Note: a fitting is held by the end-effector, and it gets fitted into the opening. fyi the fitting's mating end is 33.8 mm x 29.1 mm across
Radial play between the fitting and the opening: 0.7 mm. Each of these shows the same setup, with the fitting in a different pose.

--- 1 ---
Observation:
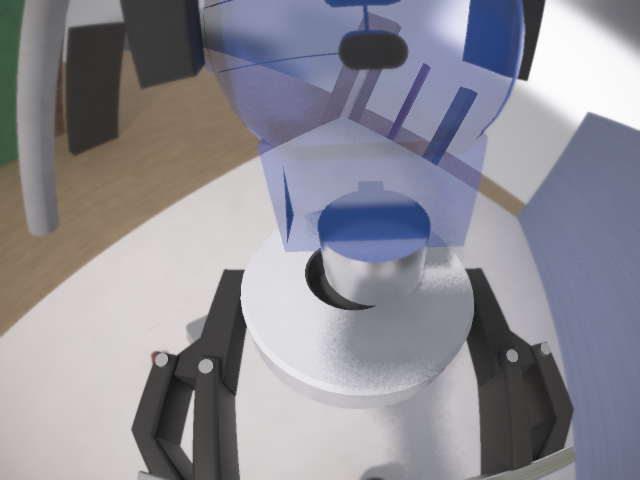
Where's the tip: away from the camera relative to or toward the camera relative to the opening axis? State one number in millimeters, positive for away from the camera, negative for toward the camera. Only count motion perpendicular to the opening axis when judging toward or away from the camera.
-7.4
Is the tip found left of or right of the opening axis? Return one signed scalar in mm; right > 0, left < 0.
6.8
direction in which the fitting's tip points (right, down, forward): [0.11, 0.73, 0.67]

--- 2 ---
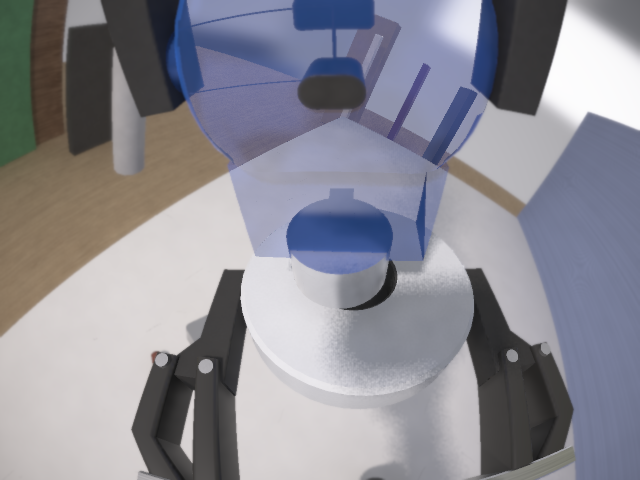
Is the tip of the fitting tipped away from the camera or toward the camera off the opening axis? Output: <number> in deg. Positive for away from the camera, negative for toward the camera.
4.4
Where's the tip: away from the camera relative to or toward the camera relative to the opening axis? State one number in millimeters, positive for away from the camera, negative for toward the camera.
-5.5
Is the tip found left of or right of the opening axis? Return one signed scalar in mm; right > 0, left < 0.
-3.8
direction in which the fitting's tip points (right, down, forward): [0.05, 0.68, 0.73]
